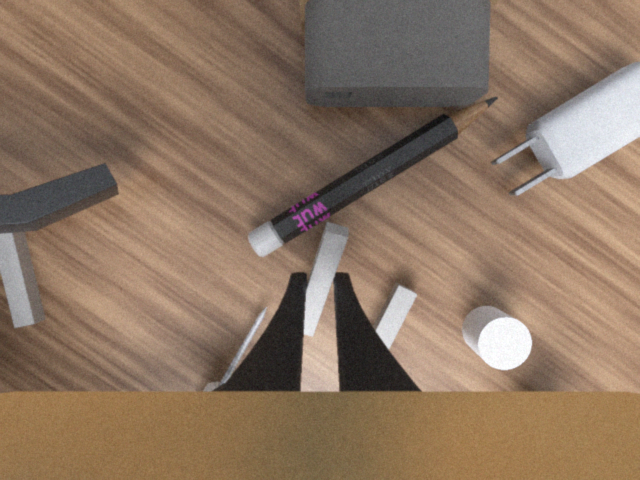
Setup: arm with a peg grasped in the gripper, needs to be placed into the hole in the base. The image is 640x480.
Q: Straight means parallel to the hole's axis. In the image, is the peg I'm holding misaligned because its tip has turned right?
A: Yes

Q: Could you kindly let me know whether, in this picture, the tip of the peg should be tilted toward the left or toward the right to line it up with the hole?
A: The tip should be tilted toward the left.

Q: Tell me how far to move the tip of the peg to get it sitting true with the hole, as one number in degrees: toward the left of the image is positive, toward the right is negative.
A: 17°

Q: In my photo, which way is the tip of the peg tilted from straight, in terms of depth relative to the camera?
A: Toward the camera
